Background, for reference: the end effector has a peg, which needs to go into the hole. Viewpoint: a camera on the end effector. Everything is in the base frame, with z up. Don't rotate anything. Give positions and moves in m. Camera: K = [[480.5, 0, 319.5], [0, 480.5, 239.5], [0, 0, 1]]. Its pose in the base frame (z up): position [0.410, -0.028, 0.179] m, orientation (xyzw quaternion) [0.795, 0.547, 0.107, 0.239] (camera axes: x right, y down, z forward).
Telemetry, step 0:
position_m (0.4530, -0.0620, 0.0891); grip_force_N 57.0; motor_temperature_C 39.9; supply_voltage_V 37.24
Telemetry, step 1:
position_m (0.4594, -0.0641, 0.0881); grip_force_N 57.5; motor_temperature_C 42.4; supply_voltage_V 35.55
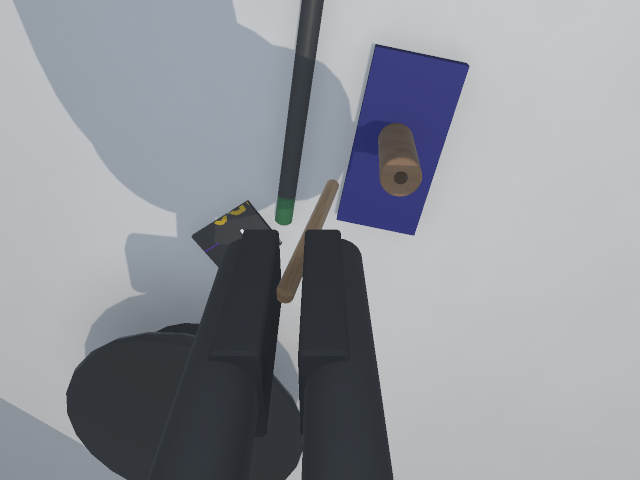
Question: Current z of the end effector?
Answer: 0.0881 m

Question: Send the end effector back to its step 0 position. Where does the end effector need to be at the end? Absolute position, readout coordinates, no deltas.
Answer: (0.4530, -0.0620, 0.0891)
